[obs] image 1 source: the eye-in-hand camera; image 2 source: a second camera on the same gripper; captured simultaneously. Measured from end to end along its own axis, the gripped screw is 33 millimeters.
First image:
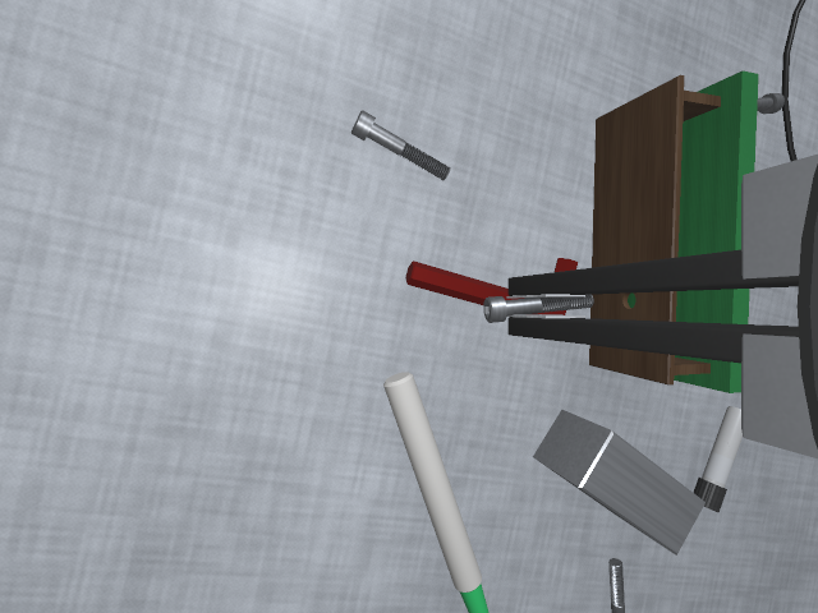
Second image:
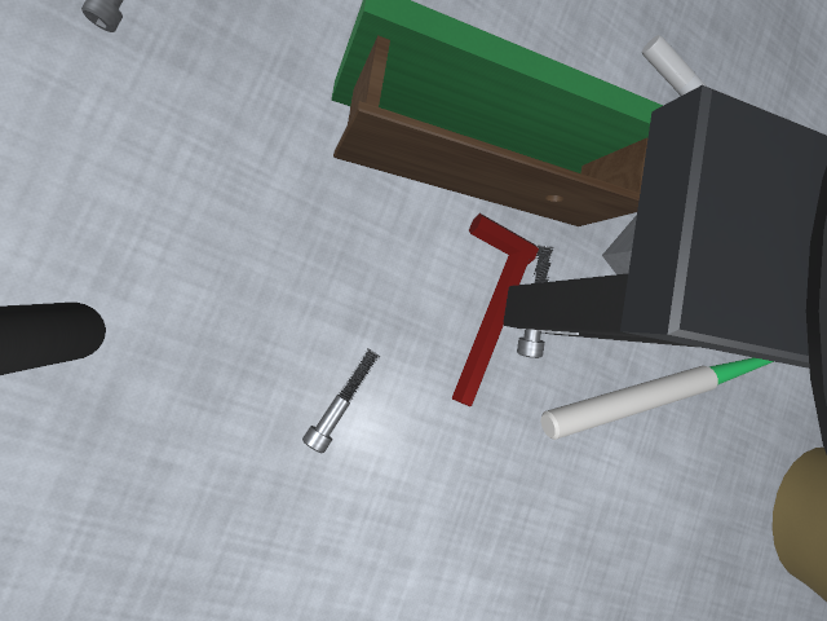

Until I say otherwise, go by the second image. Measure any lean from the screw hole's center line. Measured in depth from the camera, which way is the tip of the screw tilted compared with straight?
Toward the camera
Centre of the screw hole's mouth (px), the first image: [629, 300]
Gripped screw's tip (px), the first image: [589, 299]
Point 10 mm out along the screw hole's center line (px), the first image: [602, 300]
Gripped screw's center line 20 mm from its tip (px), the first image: [528, 306]
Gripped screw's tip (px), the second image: [545, 246]
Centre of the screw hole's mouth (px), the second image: [554, 198]
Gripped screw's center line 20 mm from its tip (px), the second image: [535, 313]
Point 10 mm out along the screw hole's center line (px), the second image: [549, 231]
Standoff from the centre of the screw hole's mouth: 0.0143 m
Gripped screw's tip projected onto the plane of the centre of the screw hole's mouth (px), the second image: [553, 198]
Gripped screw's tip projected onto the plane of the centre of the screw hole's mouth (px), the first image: [627, 300]
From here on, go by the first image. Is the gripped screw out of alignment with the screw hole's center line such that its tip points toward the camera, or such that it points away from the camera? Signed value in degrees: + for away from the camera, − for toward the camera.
-9
